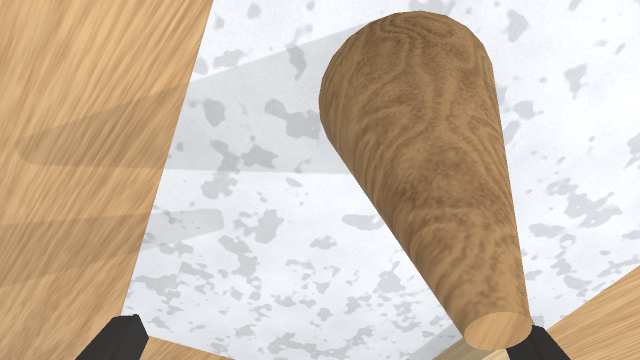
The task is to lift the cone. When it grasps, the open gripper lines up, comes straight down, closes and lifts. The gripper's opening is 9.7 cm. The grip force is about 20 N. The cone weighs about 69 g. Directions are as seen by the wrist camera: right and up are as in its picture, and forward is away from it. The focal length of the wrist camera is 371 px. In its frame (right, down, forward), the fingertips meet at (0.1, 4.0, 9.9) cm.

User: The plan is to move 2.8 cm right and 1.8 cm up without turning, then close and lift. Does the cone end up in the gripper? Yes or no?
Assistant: No
